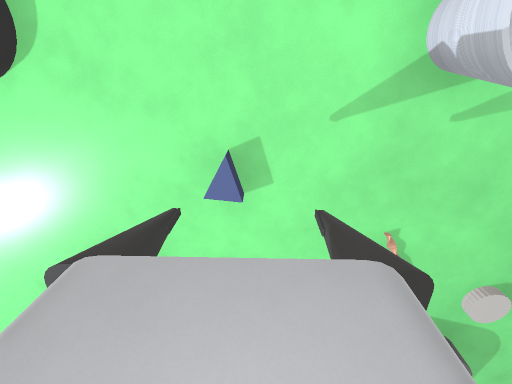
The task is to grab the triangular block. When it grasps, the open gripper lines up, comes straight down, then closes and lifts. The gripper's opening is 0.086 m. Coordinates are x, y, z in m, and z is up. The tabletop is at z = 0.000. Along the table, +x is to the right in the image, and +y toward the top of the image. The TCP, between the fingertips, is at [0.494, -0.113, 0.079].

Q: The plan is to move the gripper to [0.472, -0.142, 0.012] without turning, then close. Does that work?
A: No

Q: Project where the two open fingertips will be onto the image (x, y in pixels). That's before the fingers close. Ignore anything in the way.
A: [182, 204] and [274, 205]

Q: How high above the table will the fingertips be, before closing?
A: 0.012 m

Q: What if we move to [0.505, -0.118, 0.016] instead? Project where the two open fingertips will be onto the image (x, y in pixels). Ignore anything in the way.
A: [214, 182] and [313, 182]

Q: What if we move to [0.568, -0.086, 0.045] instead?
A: [293, 156] and [415, 157]

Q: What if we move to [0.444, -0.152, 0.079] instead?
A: [117, 258] and [237, 260]

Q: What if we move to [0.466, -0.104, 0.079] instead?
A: [135, 198] and [270, 199]
